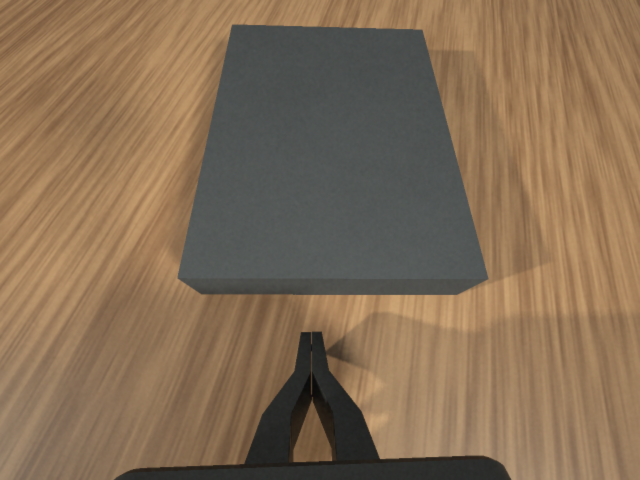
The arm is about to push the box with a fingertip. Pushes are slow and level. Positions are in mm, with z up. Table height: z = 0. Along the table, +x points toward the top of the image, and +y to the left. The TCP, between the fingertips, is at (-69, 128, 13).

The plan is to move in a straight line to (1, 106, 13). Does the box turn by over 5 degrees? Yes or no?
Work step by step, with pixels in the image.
The push goes from (311, 346) to (350, 217).
In the image, it goes mostly up.
The center of mass is at (329, 141).
The push's line passes right of the center of mass.
Pushing up, right of the center of mass, turns it counterclockwise.
Answer: Yes
